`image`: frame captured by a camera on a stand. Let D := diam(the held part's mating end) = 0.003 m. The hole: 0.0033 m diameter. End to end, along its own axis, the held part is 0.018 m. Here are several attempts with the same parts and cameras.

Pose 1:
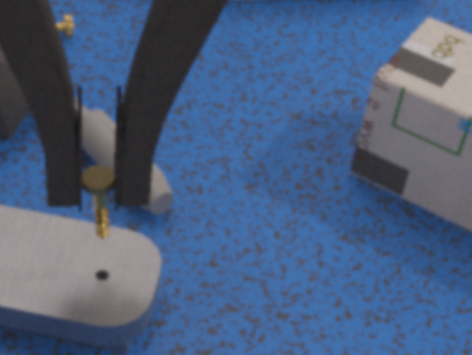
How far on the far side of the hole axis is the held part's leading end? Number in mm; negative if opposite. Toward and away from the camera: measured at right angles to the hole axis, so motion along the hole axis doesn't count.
2

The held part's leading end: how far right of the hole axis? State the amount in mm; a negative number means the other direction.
0

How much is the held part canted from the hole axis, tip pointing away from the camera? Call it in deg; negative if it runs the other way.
0

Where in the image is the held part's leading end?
(103, 234)

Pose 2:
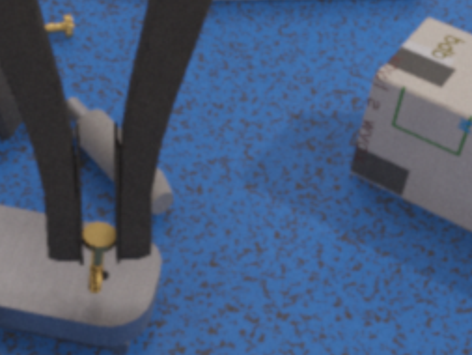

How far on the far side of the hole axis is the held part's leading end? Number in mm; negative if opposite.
-7

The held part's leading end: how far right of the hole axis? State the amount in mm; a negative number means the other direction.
-2

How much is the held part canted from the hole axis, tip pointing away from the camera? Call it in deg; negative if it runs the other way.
0

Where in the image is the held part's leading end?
(94, 288)

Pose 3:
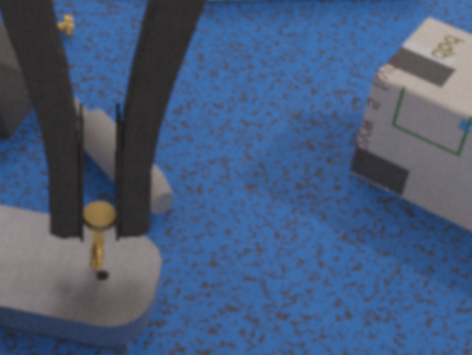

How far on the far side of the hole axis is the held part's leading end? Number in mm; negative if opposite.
2

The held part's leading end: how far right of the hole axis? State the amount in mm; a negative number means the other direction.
-1

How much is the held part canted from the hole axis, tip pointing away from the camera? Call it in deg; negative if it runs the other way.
2

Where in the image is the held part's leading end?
(96, 265)

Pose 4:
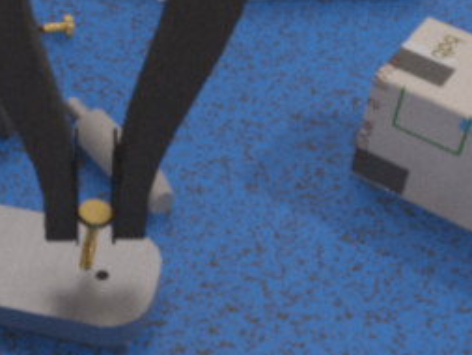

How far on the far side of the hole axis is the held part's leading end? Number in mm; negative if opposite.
0

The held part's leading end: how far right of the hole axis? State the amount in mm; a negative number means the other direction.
-4

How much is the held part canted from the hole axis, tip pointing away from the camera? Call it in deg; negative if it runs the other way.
0

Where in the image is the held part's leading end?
(85, 265)

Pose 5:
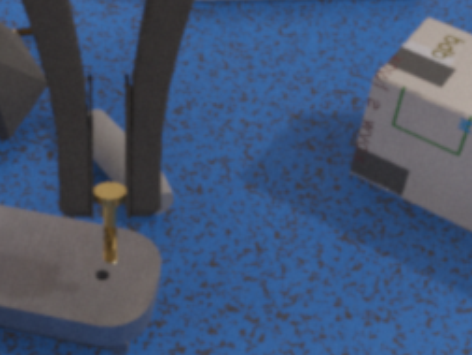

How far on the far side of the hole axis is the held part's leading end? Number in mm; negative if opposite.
-2

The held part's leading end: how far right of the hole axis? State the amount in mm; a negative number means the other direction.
2

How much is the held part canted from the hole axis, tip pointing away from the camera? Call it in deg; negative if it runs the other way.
-15

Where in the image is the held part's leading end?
(110, 260)

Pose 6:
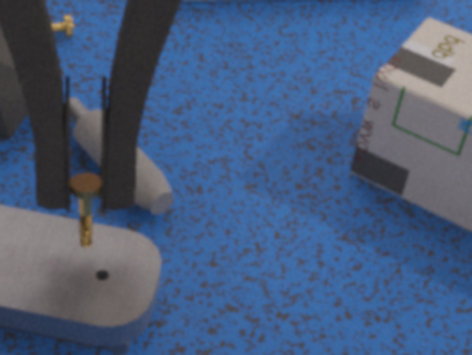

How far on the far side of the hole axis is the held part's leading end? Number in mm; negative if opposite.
5

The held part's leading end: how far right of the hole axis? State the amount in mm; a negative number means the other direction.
-4

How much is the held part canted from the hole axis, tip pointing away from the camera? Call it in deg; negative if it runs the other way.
-7

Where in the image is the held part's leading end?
(86, 243)

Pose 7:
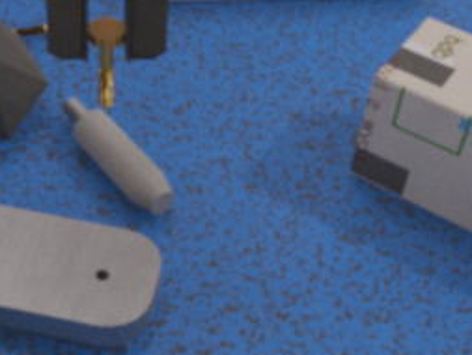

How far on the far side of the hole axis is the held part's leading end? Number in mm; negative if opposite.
0

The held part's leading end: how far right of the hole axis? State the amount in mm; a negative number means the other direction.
0

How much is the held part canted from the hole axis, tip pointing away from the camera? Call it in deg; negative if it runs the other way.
0

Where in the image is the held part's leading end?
(105, 103)

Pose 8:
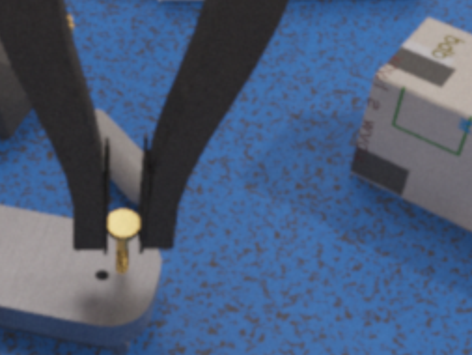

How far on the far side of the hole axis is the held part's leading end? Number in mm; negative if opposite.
1

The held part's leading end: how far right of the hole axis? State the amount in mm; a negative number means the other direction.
4

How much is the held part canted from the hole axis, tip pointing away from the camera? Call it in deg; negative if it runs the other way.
7

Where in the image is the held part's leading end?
(121, 268)
